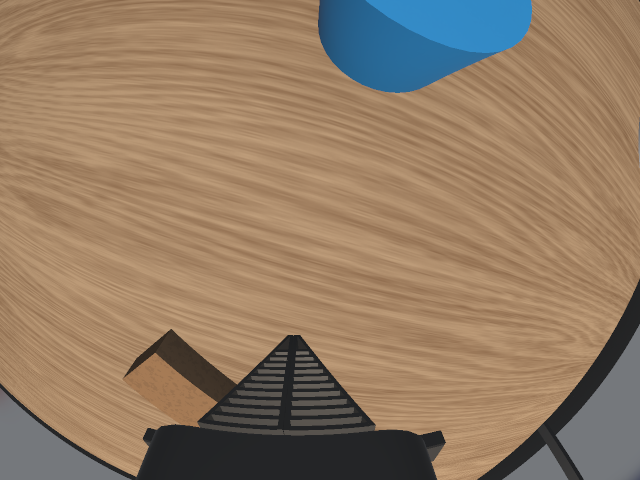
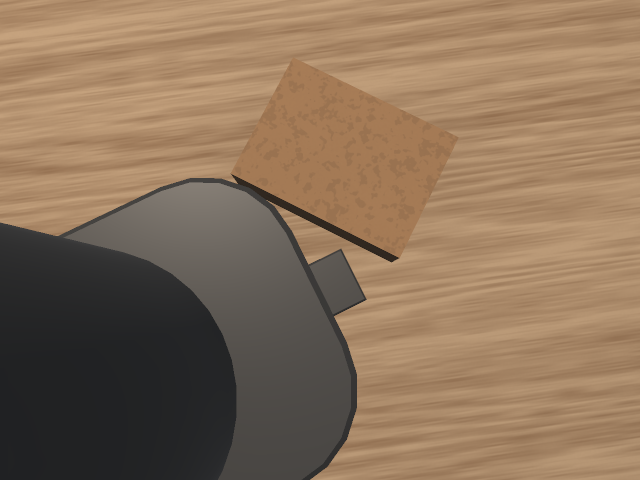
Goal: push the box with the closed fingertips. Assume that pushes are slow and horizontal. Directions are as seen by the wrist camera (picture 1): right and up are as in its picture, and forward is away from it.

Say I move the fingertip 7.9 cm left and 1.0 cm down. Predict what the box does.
It slides, and turns counterclockwise by about 30° (seen from above).

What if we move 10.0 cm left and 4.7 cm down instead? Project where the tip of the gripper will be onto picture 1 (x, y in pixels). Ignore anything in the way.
(140, 396)

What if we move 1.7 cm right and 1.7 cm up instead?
(330, 314)
